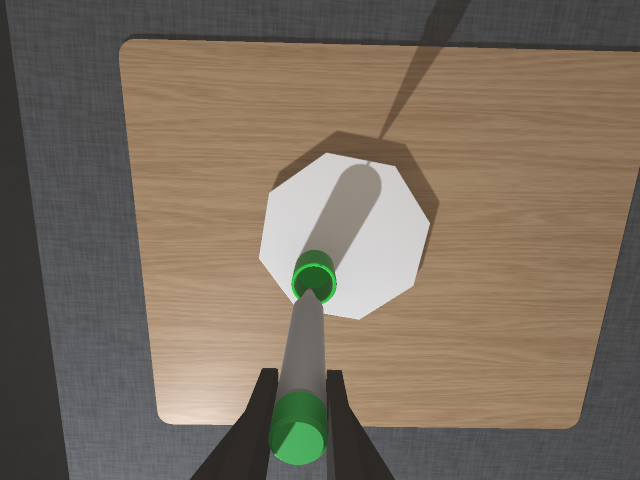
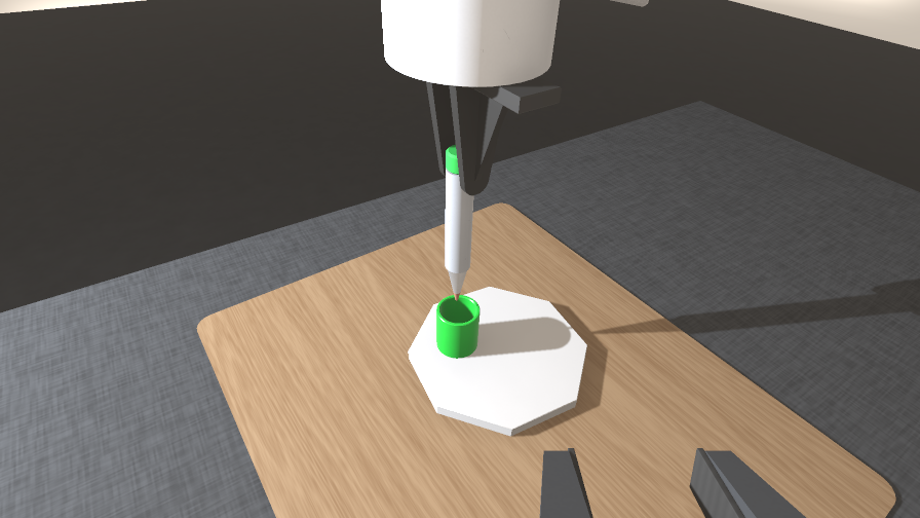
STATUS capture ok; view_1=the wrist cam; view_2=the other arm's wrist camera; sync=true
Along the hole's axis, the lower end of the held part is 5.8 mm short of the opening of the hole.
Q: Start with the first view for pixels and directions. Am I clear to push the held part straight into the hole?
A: Yes. It's lined up and straight, so push it straight in.

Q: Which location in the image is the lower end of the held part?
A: (309, 288)

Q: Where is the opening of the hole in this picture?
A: (313, 284)

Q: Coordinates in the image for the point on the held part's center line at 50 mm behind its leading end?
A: (305, 339)

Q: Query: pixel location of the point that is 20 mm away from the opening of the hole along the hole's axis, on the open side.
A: (313, 299)

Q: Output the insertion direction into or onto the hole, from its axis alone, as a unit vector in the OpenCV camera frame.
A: [-0.01, -0.21, 0.98]

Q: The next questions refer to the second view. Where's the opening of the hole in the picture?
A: (458, 309)

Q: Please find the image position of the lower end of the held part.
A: (456, 299)

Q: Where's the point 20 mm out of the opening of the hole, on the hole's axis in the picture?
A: (459, 283)

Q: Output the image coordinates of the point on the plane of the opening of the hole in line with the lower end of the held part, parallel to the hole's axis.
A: (456, 306)

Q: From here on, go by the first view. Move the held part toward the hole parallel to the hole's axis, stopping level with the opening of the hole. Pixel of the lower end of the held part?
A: (310, 284)
